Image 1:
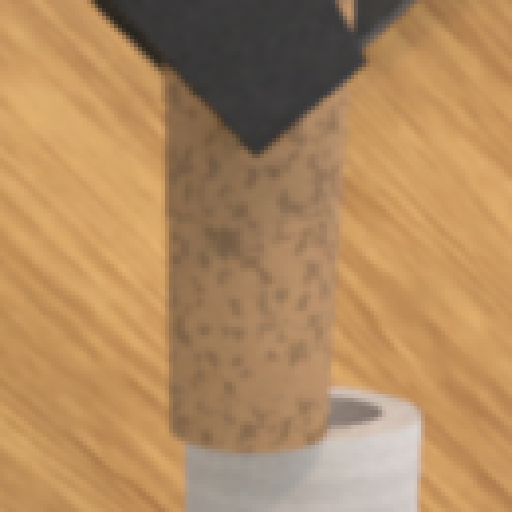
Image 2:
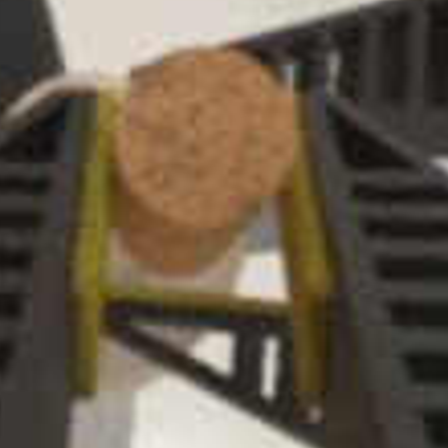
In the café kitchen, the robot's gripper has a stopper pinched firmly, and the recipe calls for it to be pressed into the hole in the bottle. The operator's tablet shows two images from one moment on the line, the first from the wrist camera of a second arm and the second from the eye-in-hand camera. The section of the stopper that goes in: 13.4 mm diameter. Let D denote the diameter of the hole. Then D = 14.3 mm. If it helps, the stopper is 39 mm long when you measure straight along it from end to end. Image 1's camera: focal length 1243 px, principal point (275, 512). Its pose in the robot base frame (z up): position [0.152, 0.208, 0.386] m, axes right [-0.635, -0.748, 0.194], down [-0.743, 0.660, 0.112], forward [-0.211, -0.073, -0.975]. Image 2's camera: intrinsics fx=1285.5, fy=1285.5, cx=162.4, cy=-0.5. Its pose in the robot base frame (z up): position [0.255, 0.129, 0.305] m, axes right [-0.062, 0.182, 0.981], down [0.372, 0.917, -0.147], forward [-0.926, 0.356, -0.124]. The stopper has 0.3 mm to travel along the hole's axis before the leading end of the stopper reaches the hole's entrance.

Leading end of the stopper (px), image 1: (248, 431)
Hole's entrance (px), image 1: (302, 409)
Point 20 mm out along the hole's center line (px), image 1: (308, 175)
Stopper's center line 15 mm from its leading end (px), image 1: (252, 242)
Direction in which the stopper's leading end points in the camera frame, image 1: [-0.03, 0.95, 0.32]
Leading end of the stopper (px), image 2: (175, 217)
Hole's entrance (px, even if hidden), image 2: (89, 166)
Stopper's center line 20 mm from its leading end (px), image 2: (188, 181)
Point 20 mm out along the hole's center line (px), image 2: (83, 124)
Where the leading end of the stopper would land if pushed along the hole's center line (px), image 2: (174, 217)
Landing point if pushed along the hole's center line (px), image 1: (248, 434)

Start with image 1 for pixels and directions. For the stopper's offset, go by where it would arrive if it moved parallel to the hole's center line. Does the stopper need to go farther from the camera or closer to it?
Farther from the camera, by 9.6 mm.

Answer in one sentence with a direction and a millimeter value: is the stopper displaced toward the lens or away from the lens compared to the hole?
It is displaced 9.6 mm toward the lens.

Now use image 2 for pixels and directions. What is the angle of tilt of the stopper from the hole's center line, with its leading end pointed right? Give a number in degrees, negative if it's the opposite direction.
-1
